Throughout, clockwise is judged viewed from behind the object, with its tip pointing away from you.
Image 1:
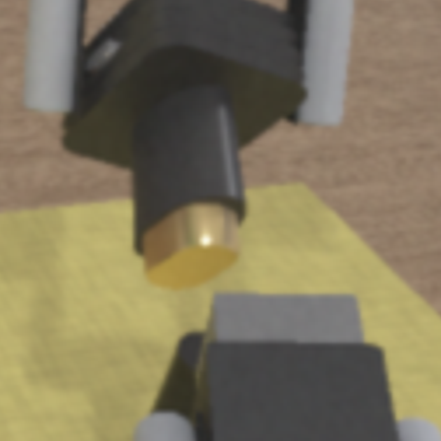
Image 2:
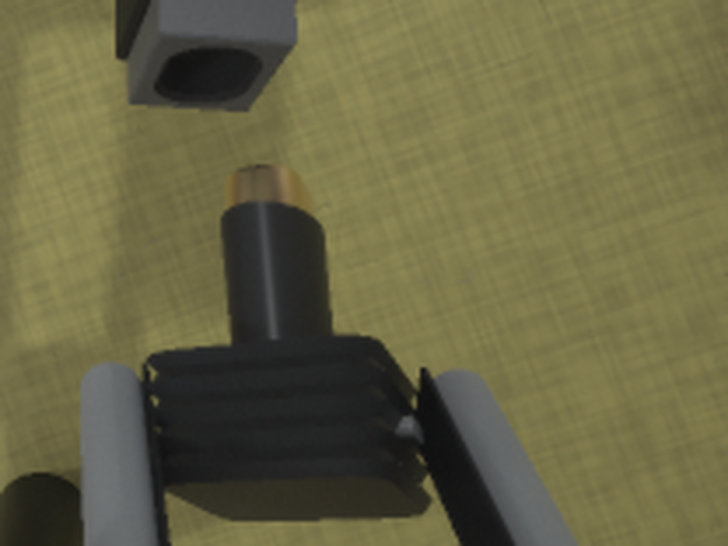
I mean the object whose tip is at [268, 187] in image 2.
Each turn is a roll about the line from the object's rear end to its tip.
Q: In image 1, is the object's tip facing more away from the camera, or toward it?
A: Toward
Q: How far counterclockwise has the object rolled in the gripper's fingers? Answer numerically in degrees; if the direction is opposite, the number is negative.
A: 23.6
